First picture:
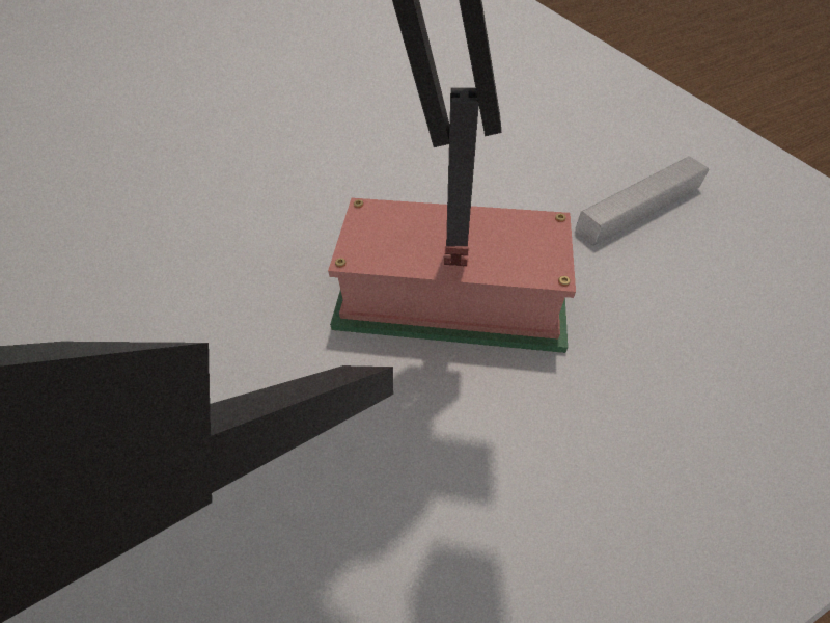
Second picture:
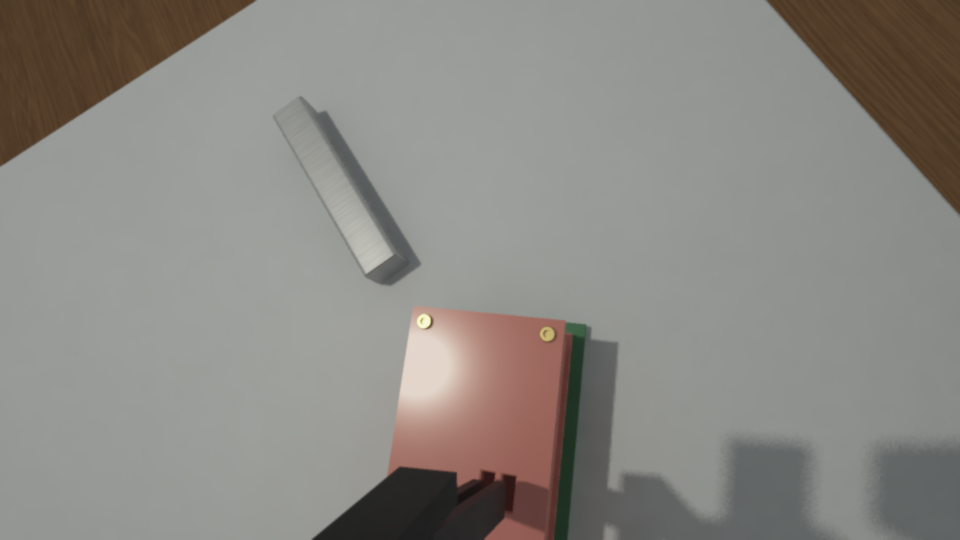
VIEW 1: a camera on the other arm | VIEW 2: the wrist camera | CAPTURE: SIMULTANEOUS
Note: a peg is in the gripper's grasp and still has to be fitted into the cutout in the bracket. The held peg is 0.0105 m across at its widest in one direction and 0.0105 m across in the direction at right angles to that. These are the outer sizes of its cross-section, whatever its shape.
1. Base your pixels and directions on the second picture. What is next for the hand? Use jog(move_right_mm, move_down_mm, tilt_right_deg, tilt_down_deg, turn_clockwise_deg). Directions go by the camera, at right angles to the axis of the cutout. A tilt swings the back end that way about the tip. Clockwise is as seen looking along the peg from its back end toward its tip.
jog(0.0, 0.0, 0, 0, 5)

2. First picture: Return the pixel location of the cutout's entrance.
(456, 256)

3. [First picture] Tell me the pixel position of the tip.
(456, 239)

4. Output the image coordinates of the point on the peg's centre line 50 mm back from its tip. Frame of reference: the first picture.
(461, 153)

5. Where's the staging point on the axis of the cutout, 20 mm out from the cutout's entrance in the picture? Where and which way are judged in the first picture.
(457, 227)

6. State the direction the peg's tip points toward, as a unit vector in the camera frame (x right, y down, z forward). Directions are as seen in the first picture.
[0.03, 0.59, 0.80]

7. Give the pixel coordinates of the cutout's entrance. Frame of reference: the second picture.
(496, 492)

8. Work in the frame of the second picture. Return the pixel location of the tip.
(488, 497)

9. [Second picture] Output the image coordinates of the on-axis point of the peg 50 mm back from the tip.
(443, 532)

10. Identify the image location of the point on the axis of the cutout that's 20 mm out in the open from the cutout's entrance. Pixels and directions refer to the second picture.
(483, 502)

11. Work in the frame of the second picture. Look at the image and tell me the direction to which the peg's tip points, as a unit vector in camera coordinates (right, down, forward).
[0.22, 0.23, 0.95]

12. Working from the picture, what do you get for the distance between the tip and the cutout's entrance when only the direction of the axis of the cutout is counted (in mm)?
11.8 mm

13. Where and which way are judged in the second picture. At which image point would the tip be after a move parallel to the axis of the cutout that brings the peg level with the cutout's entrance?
(496, 492)

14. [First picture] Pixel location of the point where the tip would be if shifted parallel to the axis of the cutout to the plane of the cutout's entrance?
(456, 256)
